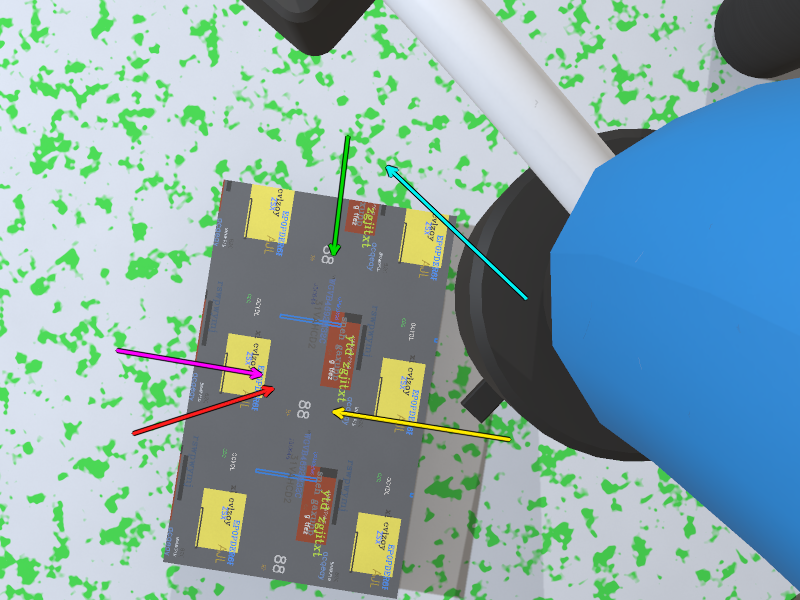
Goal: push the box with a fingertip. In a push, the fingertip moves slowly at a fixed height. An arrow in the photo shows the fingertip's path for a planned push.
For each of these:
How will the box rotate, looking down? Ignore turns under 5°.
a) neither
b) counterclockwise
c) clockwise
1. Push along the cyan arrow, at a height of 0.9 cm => b
